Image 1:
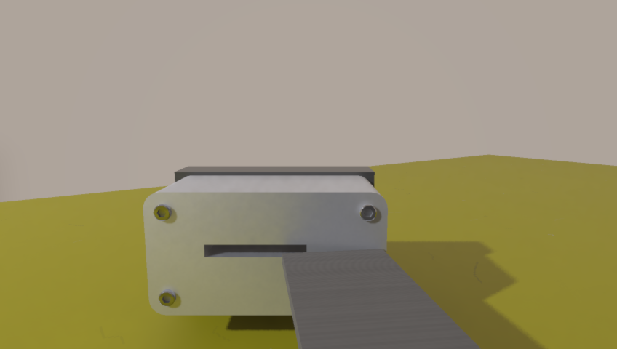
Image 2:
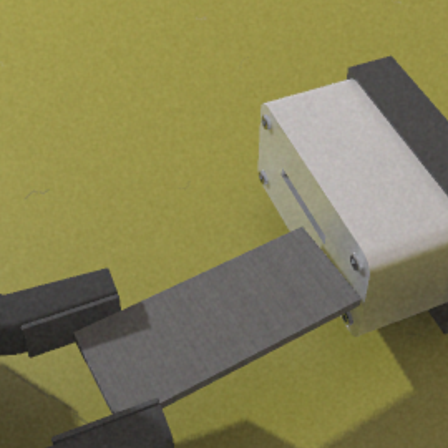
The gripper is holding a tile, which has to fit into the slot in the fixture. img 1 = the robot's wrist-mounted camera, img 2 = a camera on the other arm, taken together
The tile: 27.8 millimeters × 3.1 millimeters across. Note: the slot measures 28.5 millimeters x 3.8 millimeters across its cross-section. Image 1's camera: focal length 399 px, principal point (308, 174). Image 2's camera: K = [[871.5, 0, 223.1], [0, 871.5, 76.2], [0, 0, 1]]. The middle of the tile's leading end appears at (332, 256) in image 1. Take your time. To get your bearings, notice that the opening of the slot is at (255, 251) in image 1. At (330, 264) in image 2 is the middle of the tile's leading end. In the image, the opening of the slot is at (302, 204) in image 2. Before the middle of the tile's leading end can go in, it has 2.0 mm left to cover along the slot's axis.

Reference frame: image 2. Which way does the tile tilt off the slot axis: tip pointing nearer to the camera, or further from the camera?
Further
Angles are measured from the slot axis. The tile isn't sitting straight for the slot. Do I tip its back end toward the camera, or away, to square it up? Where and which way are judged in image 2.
Away
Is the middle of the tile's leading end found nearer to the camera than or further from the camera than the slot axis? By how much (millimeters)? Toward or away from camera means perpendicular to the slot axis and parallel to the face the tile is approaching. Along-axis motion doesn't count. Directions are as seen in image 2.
11 mm nearer
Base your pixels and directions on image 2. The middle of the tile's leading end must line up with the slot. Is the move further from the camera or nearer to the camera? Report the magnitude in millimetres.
11 mm further
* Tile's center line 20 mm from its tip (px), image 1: (350, 286)
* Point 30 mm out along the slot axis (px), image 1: (236, 300)
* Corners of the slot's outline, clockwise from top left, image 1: (204, 244), (306, 244), (306, 257), (204, 257)
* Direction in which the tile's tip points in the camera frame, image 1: [-0.13, -0.14, 0.98]
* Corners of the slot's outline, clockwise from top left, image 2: (281, 167), (325, 236), (324, 245), (281, 175)
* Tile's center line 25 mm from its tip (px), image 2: (253, 302)
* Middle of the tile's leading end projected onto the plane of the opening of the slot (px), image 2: (337, 262)
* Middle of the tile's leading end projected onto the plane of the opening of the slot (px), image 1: (332, 253)
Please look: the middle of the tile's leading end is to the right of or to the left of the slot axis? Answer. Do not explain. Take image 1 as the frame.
Right
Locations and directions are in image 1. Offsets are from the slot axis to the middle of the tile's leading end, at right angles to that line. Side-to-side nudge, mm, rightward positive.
-21 mm
